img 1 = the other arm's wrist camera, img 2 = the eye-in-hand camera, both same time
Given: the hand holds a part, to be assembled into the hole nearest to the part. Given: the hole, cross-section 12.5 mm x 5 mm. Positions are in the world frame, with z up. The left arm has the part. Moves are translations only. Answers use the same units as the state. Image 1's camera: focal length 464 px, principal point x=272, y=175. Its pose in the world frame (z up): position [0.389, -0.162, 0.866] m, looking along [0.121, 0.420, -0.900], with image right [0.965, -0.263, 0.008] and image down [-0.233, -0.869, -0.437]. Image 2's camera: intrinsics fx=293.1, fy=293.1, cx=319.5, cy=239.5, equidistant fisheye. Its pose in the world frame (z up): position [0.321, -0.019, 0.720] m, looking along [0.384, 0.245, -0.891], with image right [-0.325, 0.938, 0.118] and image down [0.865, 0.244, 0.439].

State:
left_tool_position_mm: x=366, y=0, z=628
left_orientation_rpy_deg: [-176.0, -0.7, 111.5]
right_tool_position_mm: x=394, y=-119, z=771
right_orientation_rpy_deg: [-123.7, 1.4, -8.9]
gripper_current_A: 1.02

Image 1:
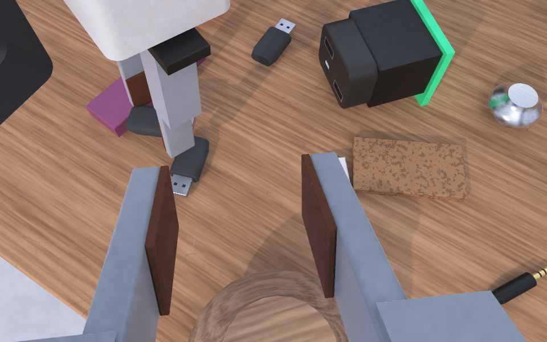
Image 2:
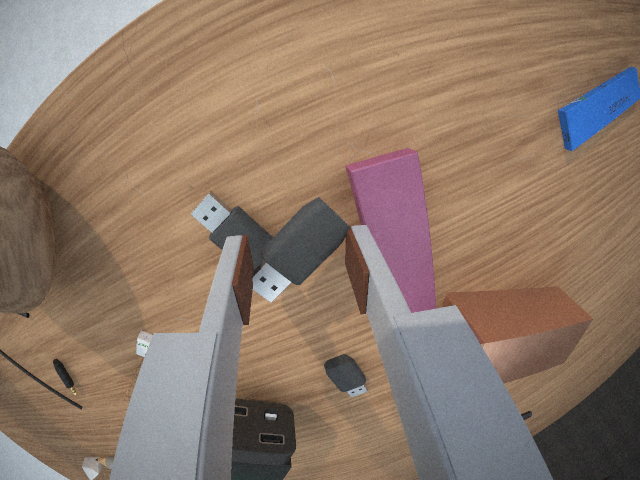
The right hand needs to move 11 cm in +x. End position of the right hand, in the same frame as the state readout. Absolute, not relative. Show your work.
Now at x=394, y=-119, z=771
Move by x=110, y=0, z=0
x: 394 + 110 = 504
y: -119 + 0 = -119
z: 771 + 0 = 771
Answer: x=504, y=-119, z=771
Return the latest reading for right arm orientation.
[-123.7, 1.4, -8.9]
